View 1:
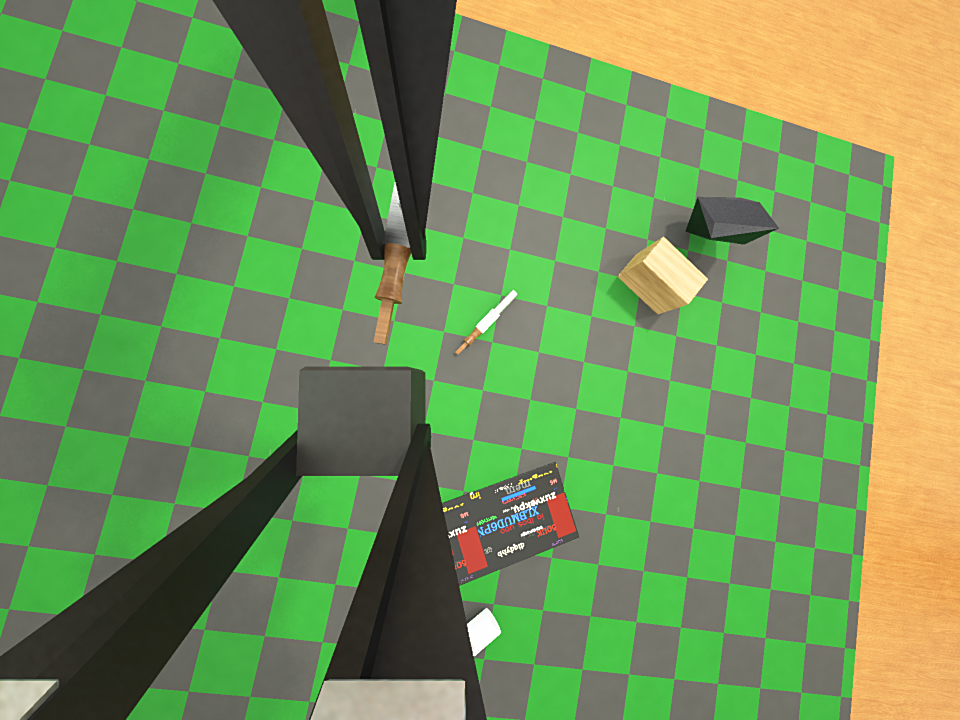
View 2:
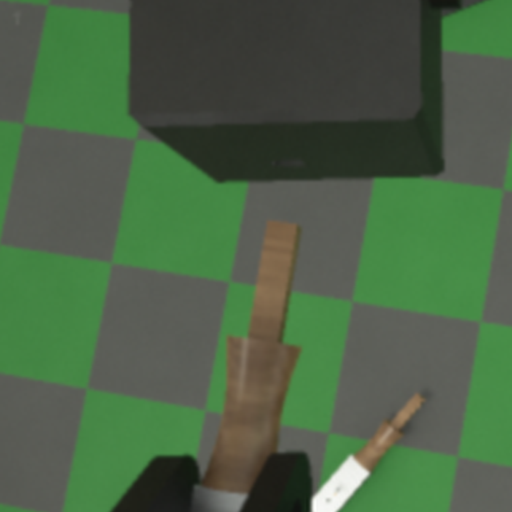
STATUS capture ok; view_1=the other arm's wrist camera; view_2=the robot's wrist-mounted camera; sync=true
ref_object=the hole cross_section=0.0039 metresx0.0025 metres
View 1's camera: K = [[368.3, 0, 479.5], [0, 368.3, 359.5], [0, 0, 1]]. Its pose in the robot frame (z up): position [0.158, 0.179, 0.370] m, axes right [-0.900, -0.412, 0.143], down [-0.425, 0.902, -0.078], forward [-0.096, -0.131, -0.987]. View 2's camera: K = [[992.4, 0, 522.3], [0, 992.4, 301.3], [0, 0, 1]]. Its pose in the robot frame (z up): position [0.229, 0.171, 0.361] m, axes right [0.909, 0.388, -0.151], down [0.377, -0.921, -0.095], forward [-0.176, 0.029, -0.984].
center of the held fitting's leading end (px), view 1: (380, 343)
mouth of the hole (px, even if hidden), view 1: (382, 369)
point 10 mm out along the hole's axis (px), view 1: (382, 338)
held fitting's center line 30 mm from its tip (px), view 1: (397, 254)
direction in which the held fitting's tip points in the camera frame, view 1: [-0.17, 0.98, -0.08]
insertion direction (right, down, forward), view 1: [0.00, 1.00, -0.06]
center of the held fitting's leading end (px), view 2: (284, 223)
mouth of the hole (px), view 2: (288, 163)
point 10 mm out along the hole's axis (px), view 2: (288, 242)
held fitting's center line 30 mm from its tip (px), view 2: (242, 472)
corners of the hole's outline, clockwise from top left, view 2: (270, 161), (301, 160), (306, 165), (275, 166)
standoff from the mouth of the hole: 8 mm
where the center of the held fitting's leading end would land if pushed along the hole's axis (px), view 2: (285, 157)
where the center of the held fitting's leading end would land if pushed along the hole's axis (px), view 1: (379, 368)

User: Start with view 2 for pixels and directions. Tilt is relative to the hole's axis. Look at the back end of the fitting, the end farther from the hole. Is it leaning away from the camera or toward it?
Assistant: Away

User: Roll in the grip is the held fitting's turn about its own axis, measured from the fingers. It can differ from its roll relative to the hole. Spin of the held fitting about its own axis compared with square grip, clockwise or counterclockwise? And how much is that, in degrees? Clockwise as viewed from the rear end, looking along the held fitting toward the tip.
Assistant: Unclear from this view: somewhere between 14 degrees clockwise and 27 degrees counterclockwise. A closer look or another angle would help.

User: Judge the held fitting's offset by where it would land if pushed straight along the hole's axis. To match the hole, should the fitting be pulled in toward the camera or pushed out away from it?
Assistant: Pushed out

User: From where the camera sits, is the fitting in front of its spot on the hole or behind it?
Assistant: in front

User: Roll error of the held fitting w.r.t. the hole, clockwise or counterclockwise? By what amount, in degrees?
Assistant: Can't tell exactly from this view: probably between 28 degrees clockwise and 13 degrees counterclockwise. I'd look again from closer, or from another side.

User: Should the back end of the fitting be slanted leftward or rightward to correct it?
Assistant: It should be slanted rightward.

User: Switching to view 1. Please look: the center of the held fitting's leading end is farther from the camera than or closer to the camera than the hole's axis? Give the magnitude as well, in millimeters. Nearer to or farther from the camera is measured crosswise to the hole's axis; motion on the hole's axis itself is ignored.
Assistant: closer, 2 mm

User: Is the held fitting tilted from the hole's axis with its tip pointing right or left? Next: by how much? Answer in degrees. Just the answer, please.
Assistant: left, 10 degrees
